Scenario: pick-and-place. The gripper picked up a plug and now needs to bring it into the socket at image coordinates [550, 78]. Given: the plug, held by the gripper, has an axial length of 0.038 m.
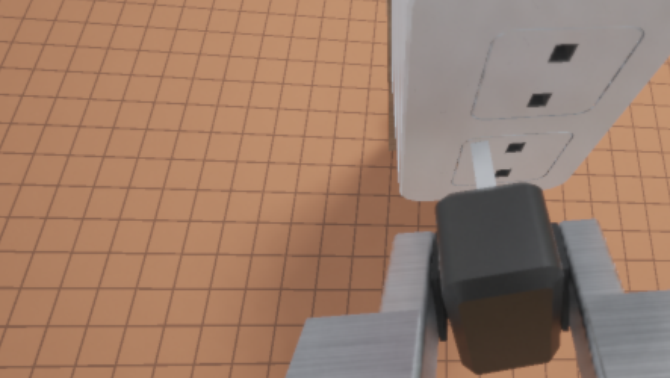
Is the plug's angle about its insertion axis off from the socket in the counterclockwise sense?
Yes.

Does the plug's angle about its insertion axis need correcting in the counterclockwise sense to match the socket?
No.

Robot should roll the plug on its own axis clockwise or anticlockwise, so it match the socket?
clockwise

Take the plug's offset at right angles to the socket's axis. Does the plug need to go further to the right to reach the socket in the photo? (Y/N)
Y

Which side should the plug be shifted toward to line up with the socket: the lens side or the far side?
the lens side

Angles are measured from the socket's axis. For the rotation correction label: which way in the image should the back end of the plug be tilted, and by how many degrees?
Left, 2°

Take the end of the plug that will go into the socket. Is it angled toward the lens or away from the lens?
Away from the lens

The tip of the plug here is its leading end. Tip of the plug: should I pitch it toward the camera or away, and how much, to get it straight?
Toward, 18°
